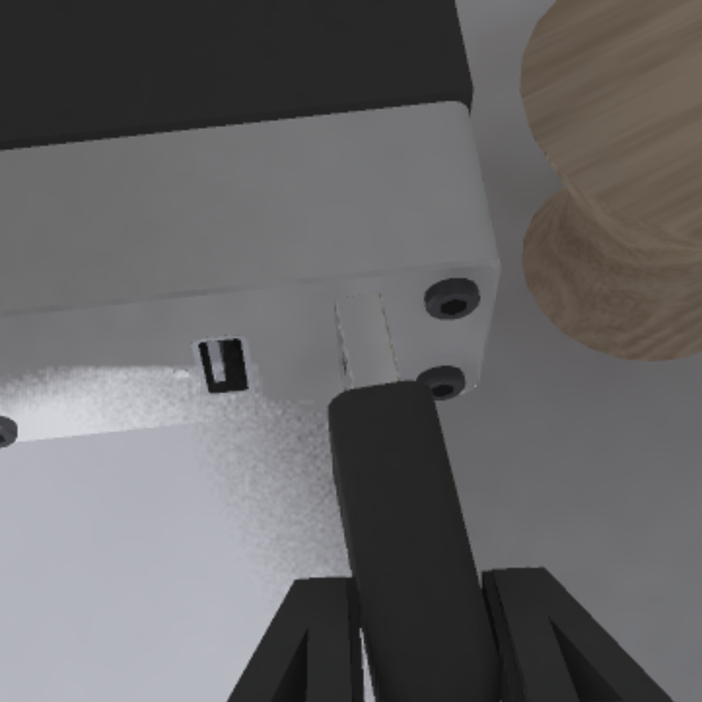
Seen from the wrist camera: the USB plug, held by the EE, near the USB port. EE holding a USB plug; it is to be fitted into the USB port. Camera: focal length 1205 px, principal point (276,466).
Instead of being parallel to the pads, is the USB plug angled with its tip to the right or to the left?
Left

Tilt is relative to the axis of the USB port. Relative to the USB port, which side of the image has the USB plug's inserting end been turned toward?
Left

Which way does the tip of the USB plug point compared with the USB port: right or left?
Left

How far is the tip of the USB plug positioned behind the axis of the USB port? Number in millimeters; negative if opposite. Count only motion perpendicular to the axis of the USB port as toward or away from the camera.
-24.3

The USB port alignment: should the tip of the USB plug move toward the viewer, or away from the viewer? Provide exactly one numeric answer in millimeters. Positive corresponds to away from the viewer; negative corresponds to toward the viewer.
24.3

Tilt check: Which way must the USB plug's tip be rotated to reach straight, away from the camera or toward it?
The tip must be rotated 6° toward the camera.

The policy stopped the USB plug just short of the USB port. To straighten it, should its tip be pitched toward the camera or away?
Its tip should be pitched toward the camera.

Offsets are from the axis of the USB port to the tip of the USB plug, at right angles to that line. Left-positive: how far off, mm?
-15.2 mm

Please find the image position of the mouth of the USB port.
(224,366)

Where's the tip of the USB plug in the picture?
(358,332)

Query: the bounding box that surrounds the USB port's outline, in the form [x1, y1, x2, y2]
[197, 337, 248, 394]

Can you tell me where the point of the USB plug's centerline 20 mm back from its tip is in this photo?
(395,502)

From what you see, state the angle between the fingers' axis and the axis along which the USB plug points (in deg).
33

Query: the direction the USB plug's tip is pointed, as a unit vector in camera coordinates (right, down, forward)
[-0.13, -0.84, 0.53]

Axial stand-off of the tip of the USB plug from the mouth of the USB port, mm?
12.1 mm

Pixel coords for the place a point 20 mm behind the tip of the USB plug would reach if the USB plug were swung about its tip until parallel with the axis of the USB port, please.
(384,514)

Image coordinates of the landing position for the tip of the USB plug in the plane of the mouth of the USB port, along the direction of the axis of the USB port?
(344,233)
